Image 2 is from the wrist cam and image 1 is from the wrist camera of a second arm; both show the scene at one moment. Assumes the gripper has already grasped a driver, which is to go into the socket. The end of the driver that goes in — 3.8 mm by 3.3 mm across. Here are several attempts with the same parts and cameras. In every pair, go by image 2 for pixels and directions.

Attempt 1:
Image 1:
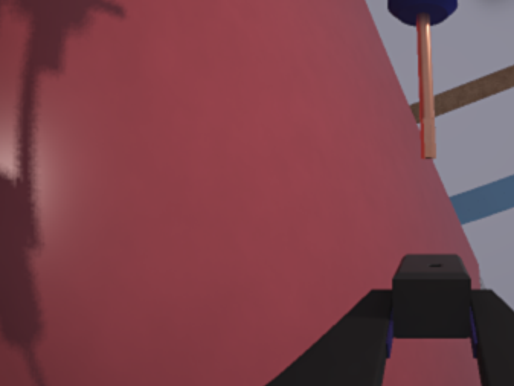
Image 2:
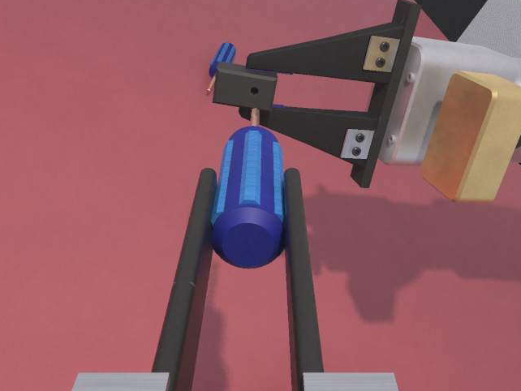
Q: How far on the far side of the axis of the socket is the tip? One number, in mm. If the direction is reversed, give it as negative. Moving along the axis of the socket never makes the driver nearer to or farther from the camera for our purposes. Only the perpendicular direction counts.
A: 1.6

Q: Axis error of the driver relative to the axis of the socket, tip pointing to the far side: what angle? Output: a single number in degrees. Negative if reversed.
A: -2.5

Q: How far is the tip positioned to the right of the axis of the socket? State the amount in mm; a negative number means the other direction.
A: 0.6

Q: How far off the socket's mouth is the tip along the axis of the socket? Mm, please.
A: 26.7 mm

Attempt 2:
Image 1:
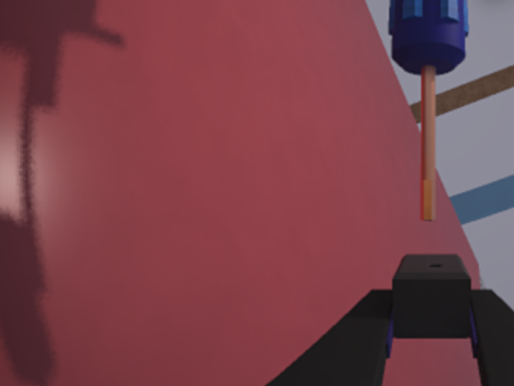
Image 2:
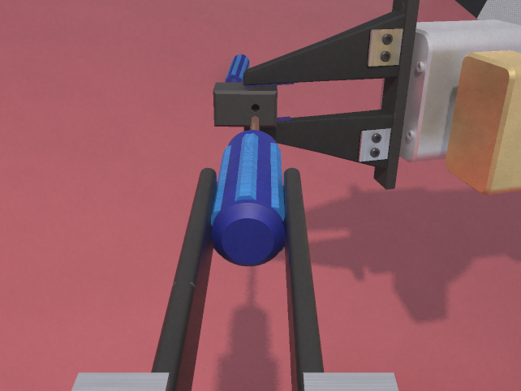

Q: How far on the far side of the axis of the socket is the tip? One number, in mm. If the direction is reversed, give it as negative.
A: 1.7

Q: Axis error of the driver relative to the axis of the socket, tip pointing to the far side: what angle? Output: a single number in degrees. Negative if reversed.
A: 0.0

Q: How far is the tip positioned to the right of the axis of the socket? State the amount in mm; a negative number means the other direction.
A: 0.2

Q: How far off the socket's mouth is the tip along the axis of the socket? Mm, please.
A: 11.5 mm

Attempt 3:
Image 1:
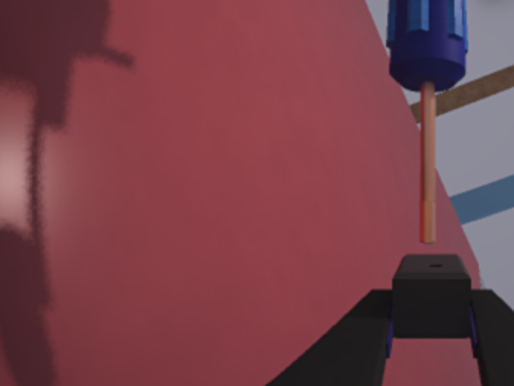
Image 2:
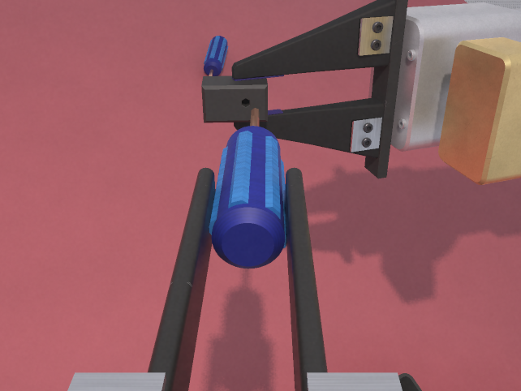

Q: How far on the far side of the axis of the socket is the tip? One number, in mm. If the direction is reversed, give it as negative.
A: 2.0

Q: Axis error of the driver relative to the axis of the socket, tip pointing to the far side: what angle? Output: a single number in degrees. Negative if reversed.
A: 0.0

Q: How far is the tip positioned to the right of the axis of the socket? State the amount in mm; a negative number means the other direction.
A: 3.9

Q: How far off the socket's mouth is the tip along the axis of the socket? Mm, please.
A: 6.4 mm

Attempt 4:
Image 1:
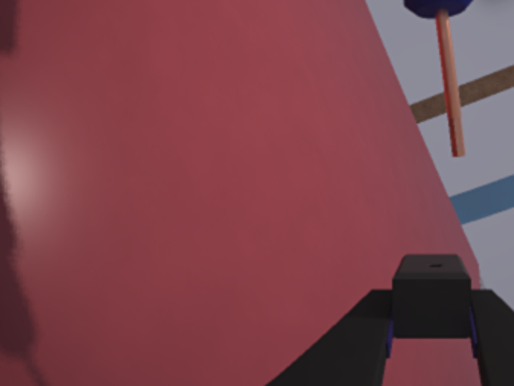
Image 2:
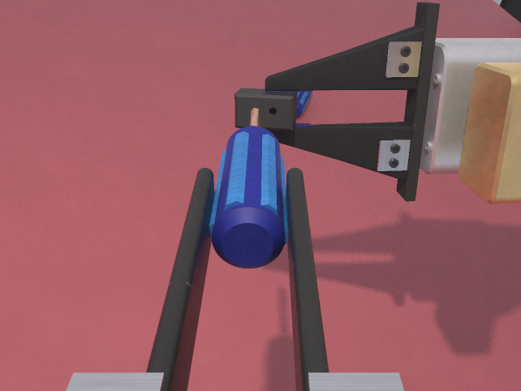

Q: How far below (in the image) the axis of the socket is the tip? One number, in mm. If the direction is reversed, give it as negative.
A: -6.4

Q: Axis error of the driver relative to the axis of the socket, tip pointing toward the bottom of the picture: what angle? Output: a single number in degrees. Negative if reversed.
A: -6.8

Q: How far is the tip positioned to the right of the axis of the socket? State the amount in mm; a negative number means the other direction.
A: -3.4

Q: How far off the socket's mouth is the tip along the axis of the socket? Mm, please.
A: 27.8 mm

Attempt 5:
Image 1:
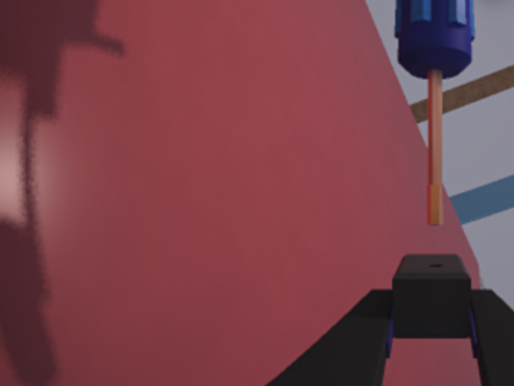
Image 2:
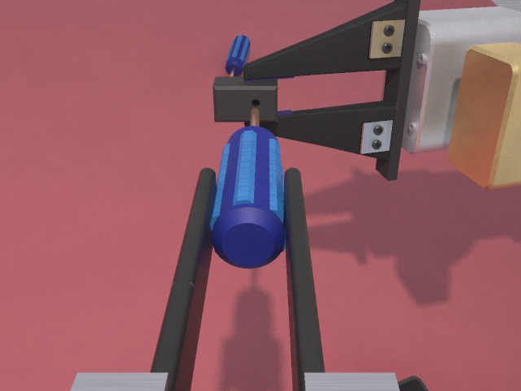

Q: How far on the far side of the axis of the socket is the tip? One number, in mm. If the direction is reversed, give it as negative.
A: 0.0

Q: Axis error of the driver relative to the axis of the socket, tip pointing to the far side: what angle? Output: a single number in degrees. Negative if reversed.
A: 0.0

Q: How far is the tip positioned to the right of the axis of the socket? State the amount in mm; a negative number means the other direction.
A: 0.0

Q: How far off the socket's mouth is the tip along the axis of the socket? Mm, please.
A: 10.4 mm

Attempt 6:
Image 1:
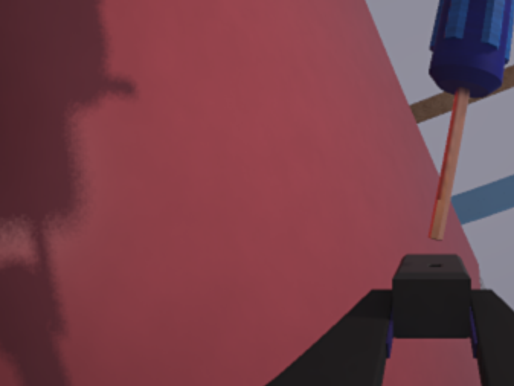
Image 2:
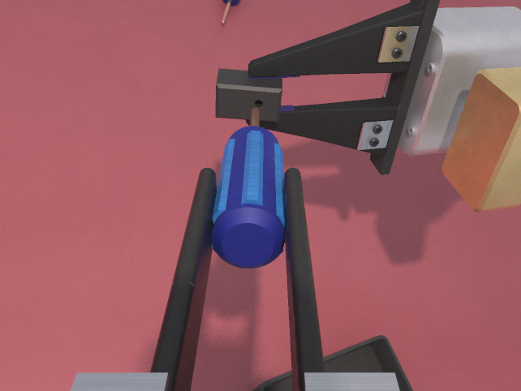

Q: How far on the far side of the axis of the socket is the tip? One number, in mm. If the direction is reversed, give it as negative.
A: -0.1

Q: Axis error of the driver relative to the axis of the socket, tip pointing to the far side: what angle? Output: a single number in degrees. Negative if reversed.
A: 11.0

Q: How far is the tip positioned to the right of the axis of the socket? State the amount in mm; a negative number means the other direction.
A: -1.3

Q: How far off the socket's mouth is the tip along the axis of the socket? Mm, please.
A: 6.6 mm
